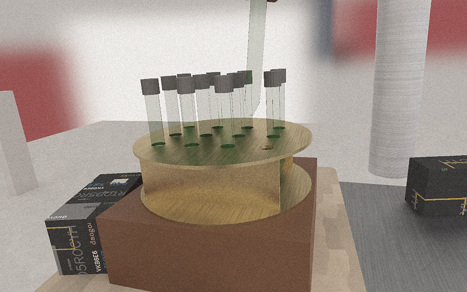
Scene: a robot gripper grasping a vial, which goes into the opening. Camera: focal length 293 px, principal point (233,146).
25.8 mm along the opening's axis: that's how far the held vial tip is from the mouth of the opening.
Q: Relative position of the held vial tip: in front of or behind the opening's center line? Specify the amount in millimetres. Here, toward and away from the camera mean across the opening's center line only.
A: Unclear from this view: somewhere between 1.0 mm behind and 13.0 mm behind. A closer look or another angle would help.
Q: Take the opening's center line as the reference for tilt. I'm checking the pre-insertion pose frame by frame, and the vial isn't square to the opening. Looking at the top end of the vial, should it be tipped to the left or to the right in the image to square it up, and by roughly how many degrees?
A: To the left, about 6.0°
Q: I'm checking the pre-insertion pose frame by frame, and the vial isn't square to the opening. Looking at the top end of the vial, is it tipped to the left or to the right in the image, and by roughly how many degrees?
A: To the right, about 6.0°
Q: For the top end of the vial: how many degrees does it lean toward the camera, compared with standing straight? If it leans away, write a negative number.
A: -2.9°
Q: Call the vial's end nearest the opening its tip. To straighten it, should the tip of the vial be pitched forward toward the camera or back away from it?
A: The tip should be pitched back away from the camera.
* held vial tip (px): (251,115)
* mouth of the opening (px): (267,147)
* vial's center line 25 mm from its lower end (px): (253,82)
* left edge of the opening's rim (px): (258,147)
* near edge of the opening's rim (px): (267,149)
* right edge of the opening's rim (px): (275,147)
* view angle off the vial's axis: 82.0°
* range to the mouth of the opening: 23.4 cm
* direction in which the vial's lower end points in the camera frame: [-0.05, 0.97, 0.24]
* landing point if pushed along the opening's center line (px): (252,146)
